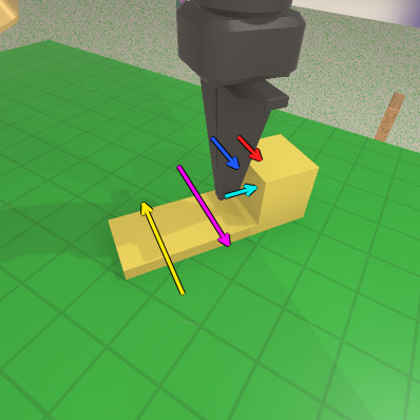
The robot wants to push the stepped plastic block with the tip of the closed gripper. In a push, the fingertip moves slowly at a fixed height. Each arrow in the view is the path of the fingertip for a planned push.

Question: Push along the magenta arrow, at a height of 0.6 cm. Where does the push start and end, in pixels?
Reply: From [179, 166] to [227, 244]

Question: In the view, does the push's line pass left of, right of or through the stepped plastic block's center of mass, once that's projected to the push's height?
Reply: Left of it

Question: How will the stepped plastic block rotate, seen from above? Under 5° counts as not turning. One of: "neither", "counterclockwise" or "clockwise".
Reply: counterclockwise
